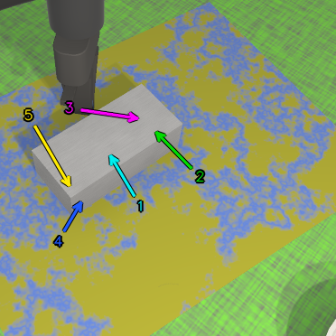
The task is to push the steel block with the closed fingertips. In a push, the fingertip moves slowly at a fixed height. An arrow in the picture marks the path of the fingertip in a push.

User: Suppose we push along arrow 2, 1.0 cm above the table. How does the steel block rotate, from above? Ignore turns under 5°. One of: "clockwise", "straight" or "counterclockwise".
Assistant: counterclockwise
